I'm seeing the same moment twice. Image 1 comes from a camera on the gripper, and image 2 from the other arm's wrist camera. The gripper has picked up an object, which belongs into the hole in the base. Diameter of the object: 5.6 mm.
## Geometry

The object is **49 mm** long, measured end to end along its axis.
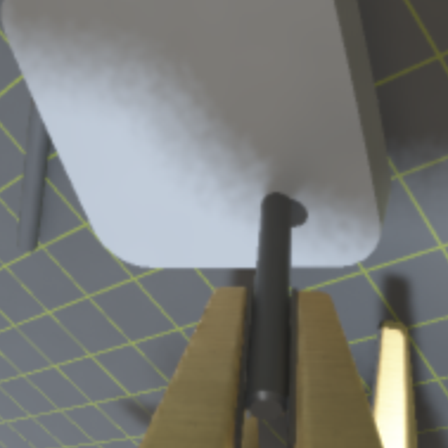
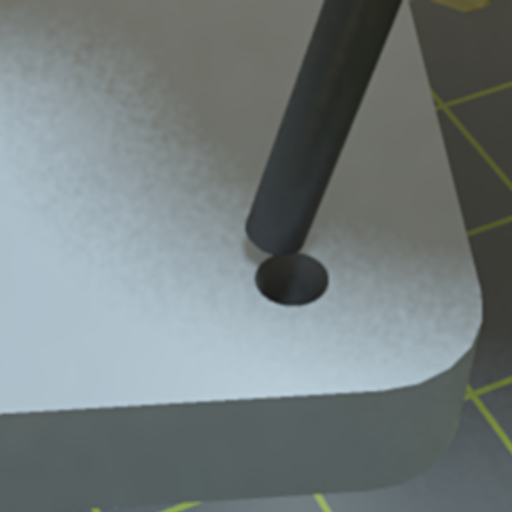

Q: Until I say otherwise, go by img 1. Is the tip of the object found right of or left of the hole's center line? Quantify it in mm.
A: 3.0 mm left
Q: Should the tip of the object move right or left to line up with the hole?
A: right
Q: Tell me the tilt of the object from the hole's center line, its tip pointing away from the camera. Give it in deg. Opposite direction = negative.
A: 9
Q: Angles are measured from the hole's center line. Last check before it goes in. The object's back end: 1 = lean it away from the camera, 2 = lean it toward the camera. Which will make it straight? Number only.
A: 1
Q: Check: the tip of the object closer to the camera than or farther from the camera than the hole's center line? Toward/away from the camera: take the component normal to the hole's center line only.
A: closer
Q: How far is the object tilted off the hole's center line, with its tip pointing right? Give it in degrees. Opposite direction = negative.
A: -12
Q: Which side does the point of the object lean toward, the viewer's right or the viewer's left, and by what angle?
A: The viewer's left, 12°
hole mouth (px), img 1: (290, 212)
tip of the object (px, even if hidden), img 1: (276, 203)
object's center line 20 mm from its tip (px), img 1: (273, 270)
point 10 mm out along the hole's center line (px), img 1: (276, 246)
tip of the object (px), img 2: (272, 239)
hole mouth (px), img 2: (291, 278)
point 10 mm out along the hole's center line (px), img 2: (296, 194)
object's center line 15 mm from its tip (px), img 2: (324, 103)
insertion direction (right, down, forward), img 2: [-0.01, 0.57, 0.82]
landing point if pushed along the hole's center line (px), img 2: (272, 252)
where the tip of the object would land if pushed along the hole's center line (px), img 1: (279, 198)
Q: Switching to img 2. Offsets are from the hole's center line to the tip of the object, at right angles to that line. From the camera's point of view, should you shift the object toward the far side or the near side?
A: The near side
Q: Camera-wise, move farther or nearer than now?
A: Nearer
